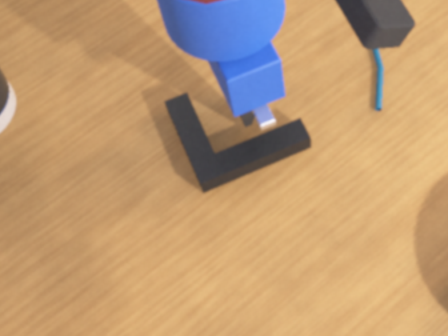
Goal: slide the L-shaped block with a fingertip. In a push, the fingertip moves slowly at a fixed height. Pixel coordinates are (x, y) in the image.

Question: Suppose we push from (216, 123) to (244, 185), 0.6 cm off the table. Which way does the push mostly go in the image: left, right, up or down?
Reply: down

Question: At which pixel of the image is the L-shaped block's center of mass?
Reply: (227, 145)

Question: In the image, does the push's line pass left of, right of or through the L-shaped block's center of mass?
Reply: Through it

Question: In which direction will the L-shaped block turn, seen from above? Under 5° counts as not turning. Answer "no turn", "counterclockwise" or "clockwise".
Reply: no turn
